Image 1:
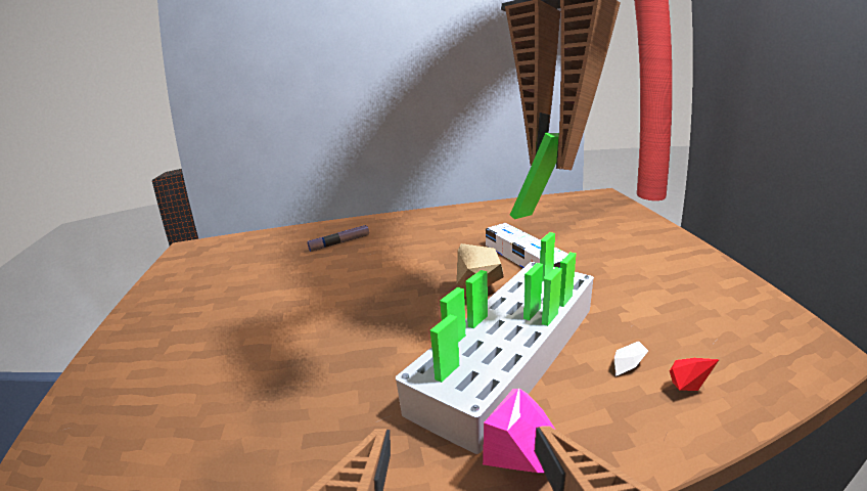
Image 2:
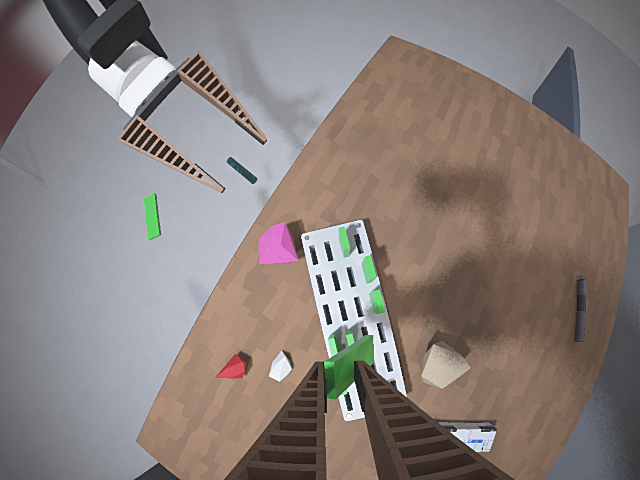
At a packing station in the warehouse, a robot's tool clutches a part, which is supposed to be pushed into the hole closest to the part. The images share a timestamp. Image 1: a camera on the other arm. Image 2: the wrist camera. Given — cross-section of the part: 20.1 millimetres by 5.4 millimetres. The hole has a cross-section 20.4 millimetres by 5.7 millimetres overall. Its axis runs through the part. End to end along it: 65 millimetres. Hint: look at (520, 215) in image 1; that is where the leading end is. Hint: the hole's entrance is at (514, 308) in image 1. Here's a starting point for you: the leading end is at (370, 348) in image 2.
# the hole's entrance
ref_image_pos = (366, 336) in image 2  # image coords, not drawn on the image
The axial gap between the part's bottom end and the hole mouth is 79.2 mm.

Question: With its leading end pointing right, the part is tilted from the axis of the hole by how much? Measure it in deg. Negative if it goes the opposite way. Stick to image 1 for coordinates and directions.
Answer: -22
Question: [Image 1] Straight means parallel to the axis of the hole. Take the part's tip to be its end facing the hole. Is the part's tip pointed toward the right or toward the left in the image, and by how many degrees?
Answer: Toward the left, 22°
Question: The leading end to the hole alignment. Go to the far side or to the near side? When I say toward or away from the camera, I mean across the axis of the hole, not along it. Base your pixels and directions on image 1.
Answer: far side
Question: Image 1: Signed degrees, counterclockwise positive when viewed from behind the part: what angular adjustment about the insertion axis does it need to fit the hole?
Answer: +13
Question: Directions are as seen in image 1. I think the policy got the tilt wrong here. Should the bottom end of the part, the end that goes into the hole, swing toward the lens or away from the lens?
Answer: toward
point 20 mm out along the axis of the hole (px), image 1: (515, 286)
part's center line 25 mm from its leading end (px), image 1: (534, 186)
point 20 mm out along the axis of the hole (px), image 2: (368, 338)
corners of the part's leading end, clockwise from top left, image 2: (366, 334), (373, 334), (373, 362), (366, 362)
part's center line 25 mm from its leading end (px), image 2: (357, 358)
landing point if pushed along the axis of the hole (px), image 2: (361, 337)
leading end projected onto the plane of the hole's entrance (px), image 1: (519, 309)
